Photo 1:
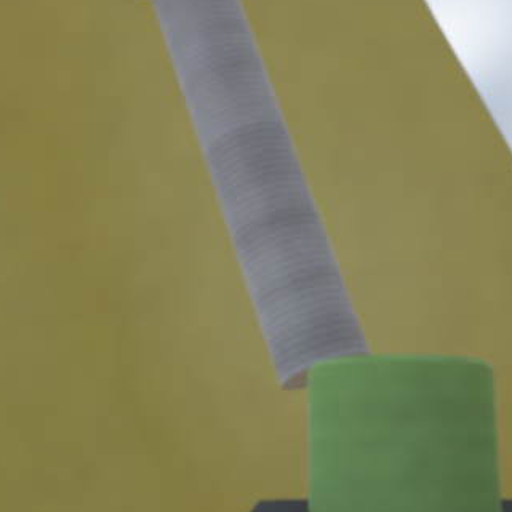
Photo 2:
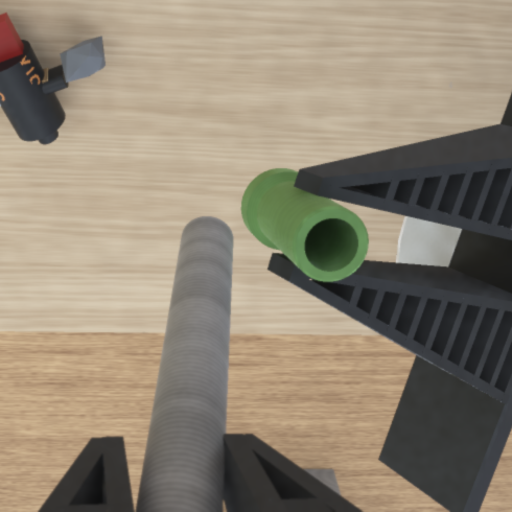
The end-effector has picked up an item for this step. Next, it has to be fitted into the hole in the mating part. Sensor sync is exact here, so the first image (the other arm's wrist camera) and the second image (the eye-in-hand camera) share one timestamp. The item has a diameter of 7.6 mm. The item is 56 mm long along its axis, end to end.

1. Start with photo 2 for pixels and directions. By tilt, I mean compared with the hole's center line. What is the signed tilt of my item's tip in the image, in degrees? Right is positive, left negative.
12°

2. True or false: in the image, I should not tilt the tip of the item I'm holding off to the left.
False

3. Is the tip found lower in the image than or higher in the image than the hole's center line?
Higher

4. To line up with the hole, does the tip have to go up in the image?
No

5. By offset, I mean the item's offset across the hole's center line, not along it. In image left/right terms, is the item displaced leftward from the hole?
Yes

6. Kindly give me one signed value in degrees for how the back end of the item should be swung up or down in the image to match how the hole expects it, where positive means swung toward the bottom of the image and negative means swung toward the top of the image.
-16°

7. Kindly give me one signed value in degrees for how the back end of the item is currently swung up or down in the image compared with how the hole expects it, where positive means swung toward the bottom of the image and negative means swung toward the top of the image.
+16°
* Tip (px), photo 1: (326, 371)
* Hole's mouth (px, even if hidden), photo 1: (400, 364)
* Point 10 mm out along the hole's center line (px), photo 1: (395, 211)
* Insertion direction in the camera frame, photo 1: [0.00, 0.95, -0.31]
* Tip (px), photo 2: (207, 239)
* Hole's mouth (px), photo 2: (331, 245)
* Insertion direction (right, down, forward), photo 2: [-0.06, -0.18, 0.98]
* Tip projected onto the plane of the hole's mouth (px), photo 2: (205, 236)
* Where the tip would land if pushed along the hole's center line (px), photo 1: (326, 390)
